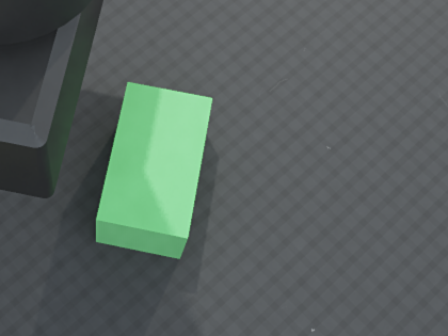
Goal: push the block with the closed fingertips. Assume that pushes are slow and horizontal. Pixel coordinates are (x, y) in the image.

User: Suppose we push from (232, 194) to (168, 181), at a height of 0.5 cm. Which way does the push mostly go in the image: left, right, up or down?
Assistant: left

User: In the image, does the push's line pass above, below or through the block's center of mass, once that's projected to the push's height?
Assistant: Through it

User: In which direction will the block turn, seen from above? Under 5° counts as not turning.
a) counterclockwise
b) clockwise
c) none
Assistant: c
